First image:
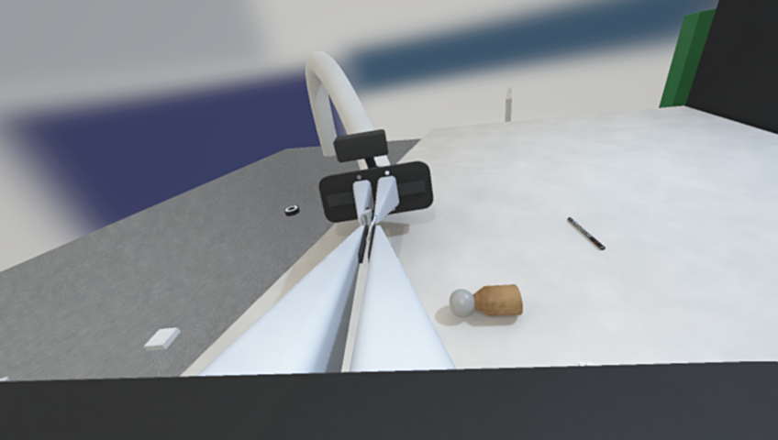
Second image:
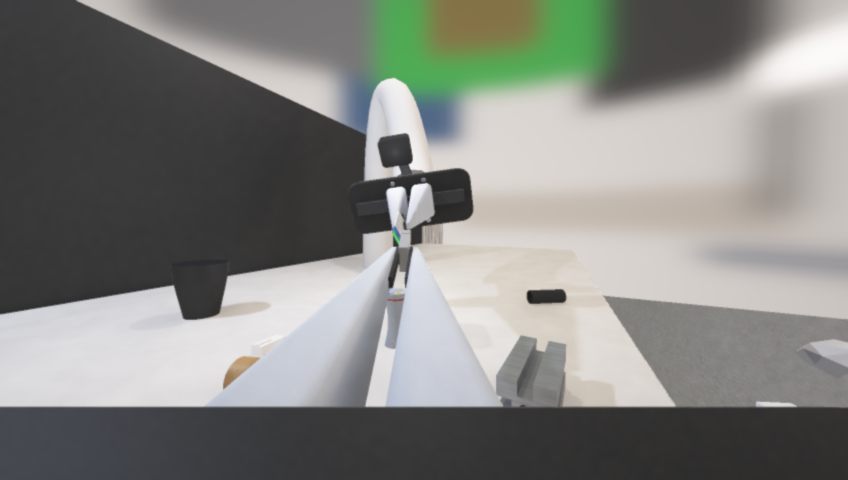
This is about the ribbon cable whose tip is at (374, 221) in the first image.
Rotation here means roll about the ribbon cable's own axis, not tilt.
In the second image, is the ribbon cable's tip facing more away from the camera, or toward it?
toward

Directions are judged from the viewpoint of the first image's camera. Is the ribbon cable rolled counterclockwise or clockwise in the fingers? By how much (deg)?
19 degrees clockwise
